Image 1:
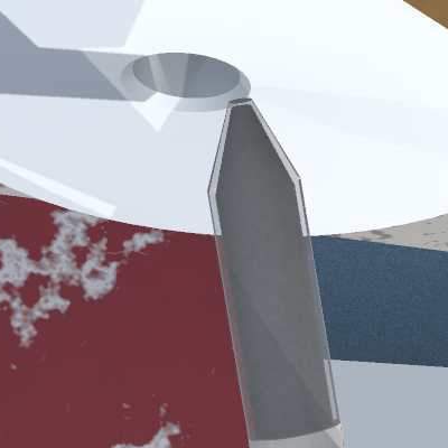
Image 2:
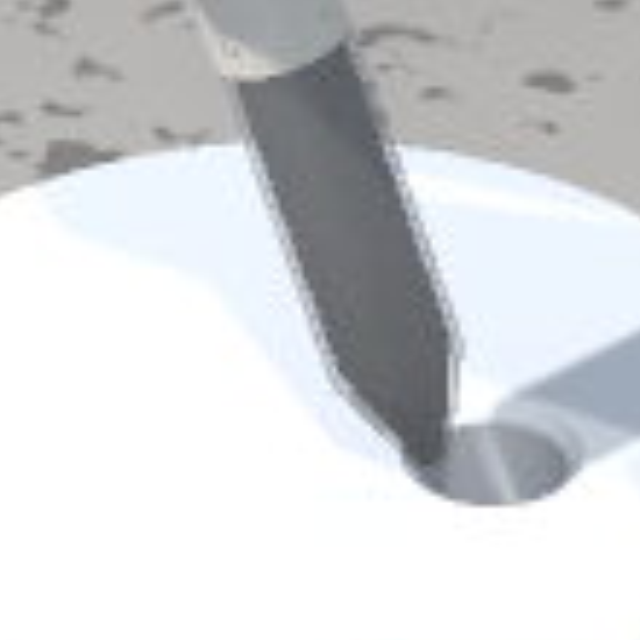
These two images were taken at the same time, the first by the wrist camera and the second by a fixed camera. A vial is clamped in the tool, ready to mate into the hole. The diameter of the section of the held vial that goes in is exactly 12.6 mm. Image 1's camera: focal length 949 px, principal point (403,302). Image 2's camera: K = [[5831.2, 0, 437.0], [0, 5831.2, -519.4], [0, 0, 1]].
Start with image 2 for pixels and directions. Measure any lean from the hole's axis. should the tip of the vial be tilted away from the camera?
yes
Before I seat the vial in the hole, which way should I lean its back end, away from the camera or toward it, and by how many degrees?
Toward the camera, by 4 degrees.
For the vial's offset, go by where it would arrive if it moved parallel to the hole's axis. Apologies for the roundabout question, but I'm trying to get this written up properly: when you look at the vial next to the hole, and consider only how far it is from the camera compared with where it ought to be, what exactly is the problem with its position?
It's too close to the camera
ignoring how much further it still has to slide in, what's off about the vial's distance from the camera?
it's too close
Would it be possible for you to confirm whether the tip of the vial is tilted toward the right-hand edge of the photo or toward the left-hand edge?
It is tilted toward the right-hand edge.
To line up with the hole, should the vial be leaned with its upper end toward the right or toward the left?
Its upper end should be leaned toward the right.
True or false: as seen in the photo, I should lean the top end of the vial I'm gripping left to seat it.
False
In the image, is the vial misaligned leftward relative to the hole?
Yes
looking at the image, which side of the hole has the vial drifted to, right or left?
left
